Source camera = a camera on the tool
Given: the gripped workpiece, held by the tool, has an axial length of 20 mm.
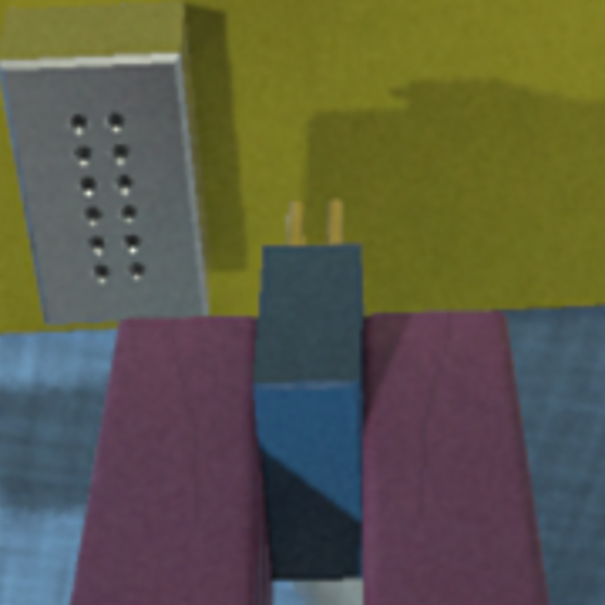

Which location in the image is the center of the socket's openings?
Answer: (108, 199)
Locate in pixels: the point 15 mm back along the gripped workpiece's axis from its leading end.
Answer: (315, 433)
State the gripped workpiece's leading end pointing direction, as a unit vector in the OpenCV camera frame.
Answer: [0.00, -0.68, 0.74]
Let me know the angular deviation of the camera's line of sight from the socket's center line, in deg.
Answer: 35
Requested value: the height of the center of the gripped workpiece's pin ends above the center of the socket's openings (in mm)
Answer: 10.1
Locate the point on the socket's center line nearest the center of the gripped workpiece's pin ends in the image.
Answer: (99, 286)
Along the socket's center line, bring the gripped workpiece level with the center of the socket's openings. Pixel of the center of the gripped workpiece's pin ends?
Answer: (317, 198)
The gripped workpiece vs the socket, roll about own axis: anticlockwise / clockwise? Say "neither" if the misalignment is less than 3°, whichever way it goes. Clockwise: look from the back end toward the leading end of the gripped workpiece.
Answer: neither
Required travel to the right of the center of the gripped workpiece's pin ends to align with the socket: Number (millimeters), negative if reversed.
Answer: -14.7
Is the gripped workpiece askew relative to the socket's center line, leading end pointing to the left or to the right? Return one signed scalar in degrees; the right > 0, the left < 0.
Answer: 2
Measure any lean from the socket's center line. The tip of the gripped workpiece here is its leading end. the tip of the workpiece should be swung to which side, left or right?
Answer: left
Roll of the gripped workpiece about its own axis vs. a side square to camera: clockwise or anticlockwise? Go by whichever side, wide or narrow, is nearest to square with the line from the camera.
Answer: anticlockwise
